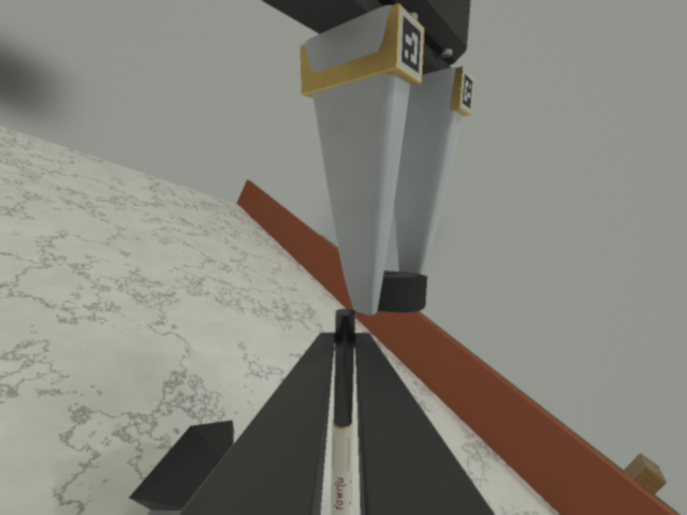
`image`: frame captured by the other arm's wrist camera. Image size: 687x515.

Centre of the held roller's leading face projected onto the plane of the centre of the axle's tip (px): [386, 308]

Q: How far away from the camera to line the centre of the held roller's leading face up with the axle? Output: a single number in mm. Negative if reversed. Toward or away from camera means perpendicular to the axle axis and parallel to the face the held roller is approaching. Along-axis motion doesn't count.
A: -8.5

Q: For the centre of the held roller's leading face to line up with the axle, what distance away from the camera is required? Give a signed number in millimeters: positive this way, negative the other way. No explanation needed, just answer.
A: -8.5
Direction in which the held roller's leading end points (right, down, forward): [-0.05, 1.00, 0.04]

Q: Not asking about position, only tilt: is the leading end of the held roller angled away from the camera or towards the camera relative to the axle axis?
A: Towards
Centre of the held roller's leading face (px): [387, 304]
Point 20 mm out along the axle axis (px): [346, 270]
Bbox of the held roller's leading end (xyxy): [349, 297, 425, 313]
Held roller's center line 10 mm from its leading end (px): [388, 284]

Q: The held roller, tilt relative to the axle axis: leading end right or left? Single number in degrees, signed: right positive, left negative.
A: -1
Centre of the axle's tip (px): [345, 311]
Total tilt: 6 degrees
